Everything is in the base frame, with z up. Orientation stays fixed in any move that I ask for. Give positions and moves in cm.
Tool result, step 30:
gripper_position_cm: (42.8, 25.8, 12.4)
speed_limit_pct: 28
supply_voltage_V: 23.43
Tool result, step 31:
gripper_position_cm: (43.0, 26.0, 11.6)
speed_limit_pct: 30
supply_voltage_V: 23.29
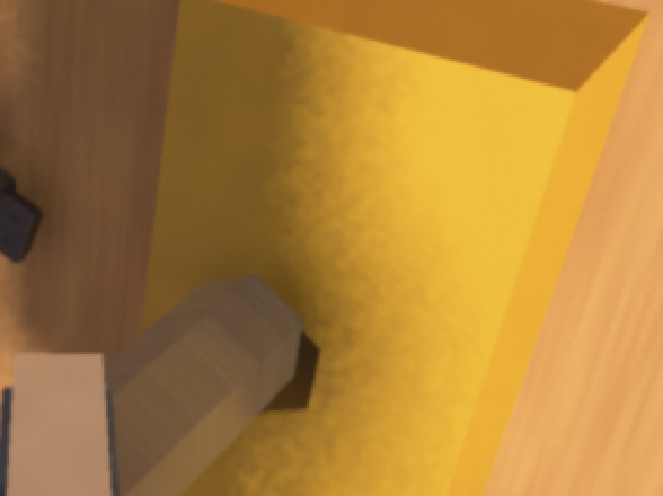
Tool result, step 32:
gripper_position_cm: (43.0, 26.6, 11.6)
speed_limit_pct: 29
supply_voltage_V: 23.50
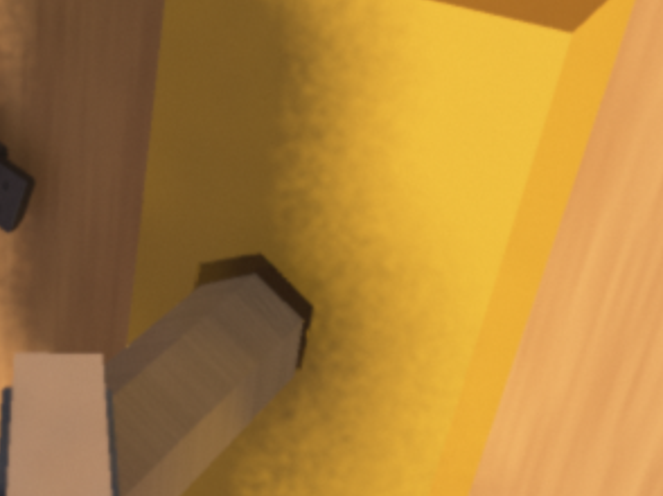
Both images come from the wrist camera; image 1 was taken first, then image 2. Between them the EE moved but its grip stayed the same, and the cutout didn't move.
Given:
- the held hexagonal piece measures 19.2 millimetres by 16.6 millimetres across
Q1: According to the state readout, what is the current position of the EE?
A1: (43.0, 26.6, 11.6)
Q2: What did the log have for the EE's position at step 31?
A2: (43.0, 26.0, 11.6)
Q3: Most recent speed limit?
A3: 29%
